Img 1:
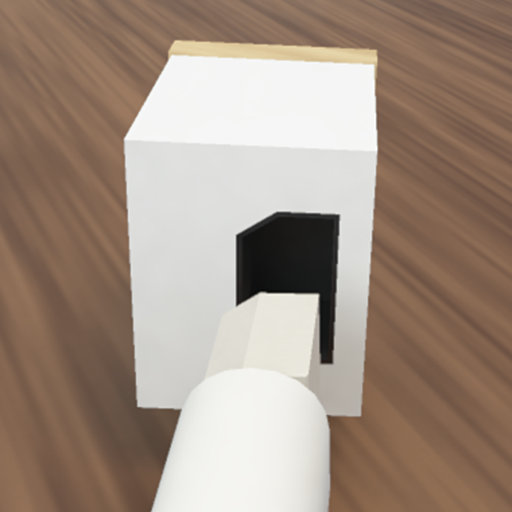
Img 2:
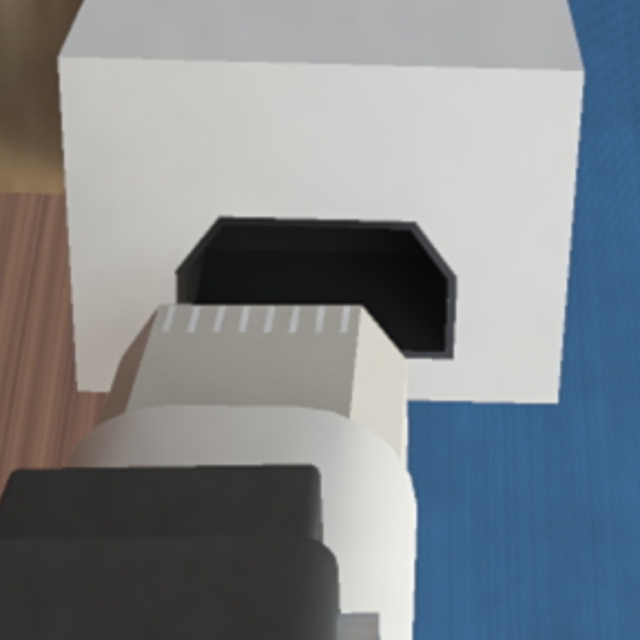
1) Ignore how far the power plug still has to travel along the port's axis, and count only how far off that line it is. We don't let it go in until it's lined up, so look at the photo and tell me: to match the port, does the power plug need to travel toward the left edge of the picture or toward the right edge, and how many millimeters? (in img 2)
Toward the right edge, 4 mm
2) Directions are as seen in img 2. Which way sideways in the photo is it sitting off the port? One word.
left
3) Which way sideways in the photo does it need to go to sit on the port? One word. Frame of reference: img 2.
right
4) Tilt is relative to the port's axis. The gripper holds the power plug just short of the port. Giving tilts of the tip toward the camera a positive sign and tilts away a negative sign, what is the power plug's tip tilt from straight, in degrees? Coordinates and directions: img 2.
-1.7°
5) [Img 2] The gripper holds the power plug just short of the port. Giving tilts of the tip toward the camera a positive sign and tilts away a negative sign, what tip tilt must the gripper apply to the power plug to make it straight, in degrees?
+1.7°
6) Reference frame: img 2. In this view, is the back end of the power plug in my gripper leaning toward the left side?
Yes
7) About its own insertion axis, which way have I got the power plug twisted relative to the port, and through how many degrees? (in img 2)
Counterclockwise, through 2.6 degrees.
